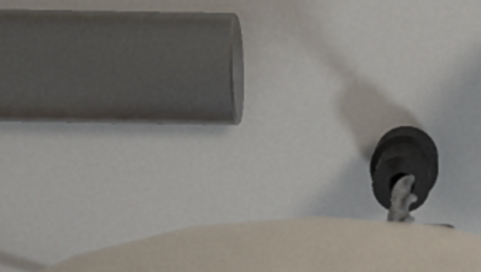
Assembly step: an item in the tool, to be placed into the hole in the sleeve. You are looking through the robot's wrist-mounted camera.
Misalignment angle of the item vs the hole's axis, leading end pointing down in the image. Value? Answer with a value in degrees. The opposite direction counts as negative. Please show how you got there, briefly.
Leading end at (406, 184)
20 mm back along its center line: (401, 213)
If it were straight, that would be at (402, 209)
The difference has a component of 4.6 px down in the image
At about 4.77 px/mm, that's 4.6 / 4.77 = 1.0 mm
Its back end leans asin(1.0 / 20) = 3° that way, so its leading end points up in the image
=> -3
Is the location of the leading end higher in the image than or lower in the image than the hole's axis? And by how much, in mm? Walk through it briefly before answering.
Leading end at (406, 184), hole at (401, 184)
Gap along the axis ≈ 7.0 mm
Pushed straight in, it lands at (407, 177)
Its miss has a component of 7.7 px up in the image
Scale that way ≈ 4.08 px/mm
Offset = 7.7 / 4.08 = 1.9 mm
=> 1.9 mm higher
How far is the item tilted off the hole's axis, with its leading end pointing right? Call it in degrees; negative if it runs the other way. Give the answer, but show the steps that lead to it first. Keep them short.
Leading end at (406, 184)
20 mm back along its center line: (401, 213)
If it were straight, that would be at (402, 209)
The difference has a component of 0.4 px left
At about 4.95 px/mm, that's 0.4 / 4.95 = 0.1 mm
Its back end leans asin(0.1 / 20) = 0° that way
=> 0
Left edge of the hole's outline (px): (389, 184)
